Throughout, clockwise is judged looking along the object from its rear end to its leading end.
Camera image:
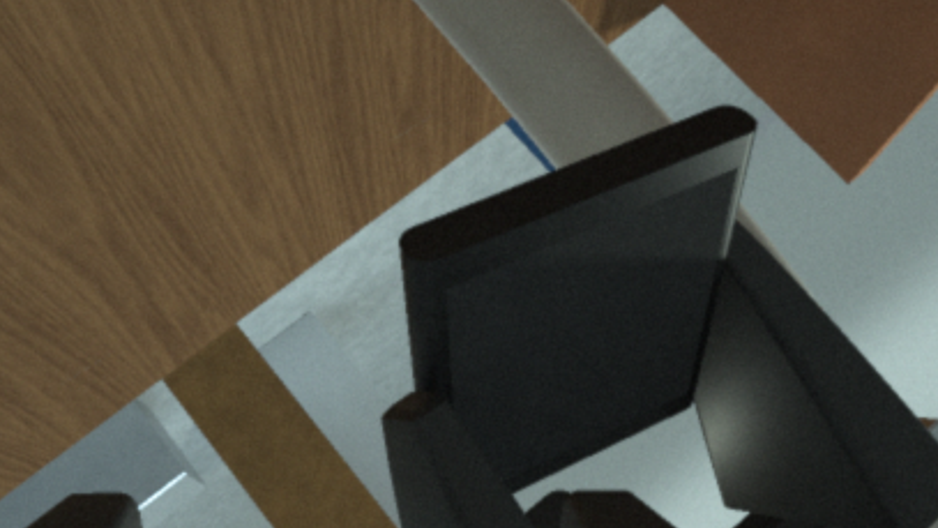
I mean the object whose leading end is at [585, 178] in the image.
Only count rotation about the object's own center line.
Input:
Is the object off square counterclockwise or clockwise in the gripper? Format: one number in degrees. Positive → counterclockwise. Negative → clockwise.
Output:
13
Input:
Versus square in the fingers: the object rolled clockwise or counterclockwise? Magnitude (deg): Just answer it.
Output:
counterclockwise, 13 deg
